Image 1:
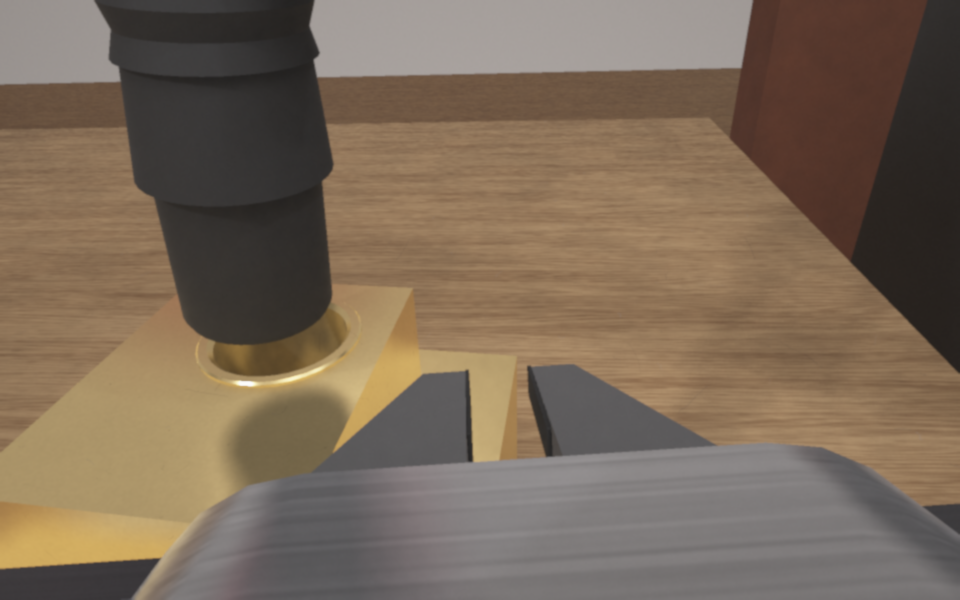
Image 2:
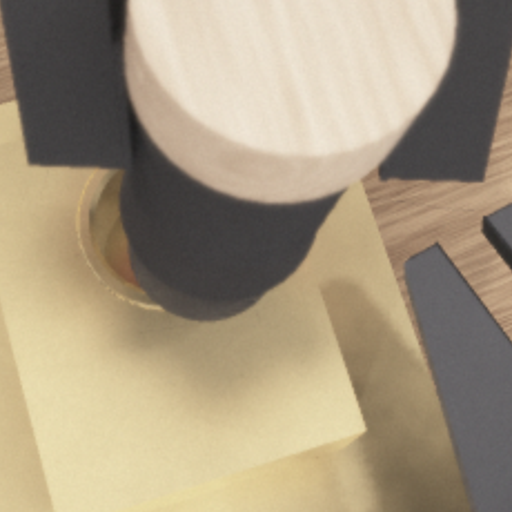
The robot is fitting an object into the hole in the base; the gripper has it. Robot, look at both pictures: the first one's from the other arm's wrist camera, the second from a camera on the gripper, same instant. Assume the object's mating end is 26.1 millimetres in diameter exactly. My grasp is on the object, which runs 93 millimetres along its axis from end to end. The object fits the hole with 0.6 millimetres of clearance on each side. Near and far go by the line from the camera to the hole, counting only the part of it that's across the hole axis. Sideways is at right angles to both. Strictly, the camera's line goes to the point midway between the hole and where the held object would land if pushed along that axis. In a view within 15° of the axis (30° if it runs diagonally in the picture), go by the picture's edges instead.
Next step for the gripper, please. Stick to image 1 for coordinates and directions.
Swing the object's back end 3° to the left and 3° further from the camera, pivoting on its tip. Move the object 2.4 mm to the right and 10.8 mm further from the camera. Then push it straight in.
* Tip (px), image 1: (260, 304)
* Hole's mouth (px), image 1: (280, 333)
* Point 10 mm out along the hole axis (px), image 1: (271, 292)
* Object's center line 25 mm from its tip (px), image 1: (239, 176)
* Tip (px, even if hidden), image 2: (204, 248)
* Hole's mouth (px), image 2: (168, 219)
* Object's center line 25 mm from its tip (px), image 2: (220, 205)
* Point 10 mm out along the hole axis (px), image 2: (167, 203)
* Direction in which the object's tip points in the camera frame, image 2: [-0.16, 0.30, 0.94]
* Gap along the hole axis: 13.6 mm
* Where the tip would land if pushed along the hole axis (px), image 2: (203, 267)
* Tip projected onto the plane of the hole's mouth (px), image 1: (274, 364)
